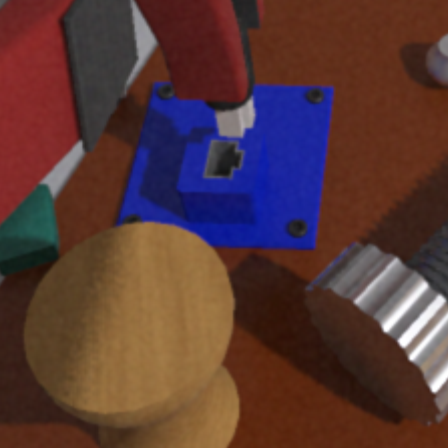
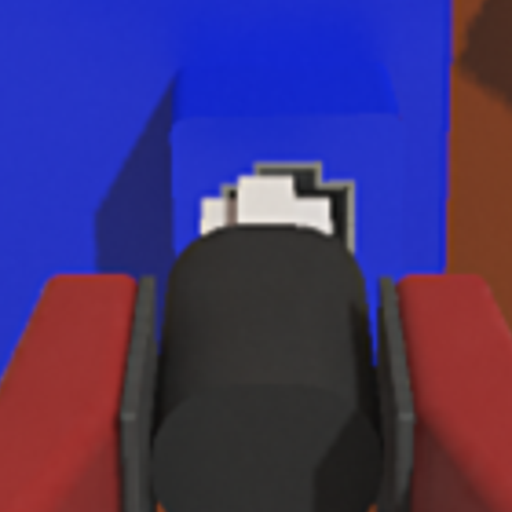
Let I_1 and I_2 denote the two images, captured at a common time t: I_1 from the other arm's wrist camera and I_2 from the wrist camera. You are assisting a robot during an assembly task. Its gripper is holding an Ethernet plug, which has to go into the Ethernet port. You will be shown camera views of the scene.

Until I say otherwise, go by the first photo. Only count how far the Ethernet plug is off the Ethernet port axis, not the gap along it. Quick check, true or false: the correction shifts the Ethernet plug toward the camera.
True

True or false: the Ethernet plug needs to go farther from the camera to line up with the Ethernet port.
False
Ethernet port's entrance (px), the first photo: [221, 159]
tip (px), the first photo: [234, 121]
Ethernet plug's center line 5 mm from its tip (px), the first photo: [232, 110]
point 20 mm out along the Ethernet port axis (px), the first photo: [212, 119]
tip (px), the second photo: [265, 230]
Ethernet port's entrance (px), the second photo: [288, 221]
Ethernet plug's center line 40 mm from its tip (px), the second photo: [266, 433]
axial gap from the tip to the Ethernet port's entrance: 15.7 mm
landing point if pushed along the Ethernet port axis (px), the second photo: [261, 171]
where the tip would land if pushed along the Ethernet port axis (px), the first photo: [241, 152]
